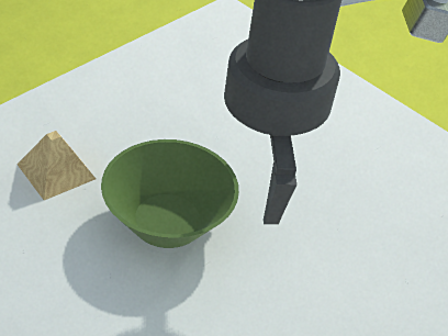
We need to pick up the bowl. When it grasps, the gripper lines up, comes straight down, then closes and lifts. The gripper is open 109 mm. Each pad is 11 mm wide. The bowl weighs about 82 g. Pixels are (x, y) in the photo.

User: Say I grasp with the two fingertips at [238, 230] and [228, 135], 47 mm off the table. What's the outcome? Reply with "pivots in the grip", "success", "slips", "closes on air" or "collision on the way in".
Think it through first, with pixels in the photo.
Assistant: Way in: clear.
Between the pads: nothing. They close 5 mm short of it.
Answer: closes on air
